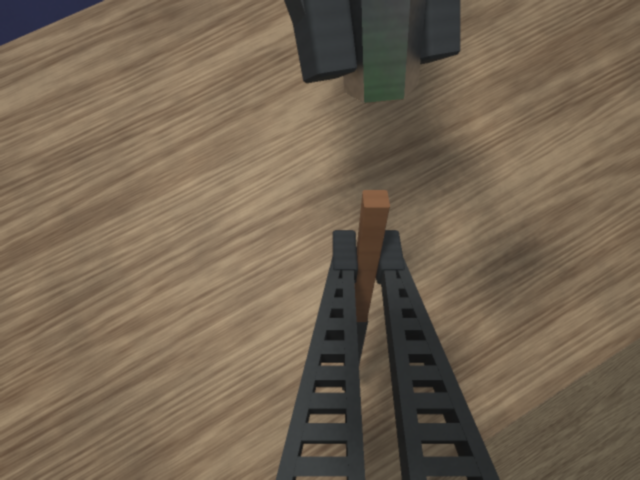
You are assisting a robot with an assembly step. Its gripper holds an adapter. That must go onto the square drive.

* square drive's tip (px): (376,198)
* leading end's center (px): (380,89)
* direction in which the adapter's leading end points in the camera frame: [0.11, 0.69, 0.72]
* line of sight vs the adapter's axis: 69.4°
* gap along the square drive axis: 24 mm
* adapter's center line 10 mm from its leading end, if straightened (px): (388,31)
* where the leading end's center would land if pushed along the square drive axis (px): (369,185)

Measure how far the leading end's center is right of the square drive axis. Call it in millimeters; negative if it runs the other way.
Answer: -2

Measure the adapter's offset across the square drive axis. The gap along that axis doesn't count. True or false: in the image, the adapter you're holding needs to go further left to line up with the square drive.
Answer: False

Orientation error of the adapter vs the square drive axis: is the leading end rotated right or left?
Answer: right

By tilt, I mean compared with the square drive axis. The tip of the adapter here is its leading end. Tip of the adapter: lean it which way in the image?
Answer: Left

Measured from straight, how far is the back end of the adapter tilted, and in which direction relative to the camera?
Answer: 2.5°, away from the camera

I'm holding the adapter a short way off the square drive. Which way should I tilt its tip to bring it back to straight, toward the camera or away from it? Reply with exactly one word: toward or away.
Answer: away

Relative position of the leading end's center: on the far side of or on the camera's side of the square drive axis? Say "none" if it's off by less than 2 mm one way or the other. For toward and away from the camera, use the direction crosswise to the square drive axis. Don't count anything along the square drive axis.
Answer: far side

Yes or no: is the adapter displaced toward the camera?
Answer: No

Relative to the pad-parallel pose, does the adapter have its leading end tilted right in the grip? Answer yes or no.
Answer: yes

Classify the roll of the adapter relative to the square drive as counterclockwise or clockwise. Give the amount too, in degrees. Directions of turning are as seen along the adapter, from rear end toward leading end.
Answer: clockwise, 1.0°
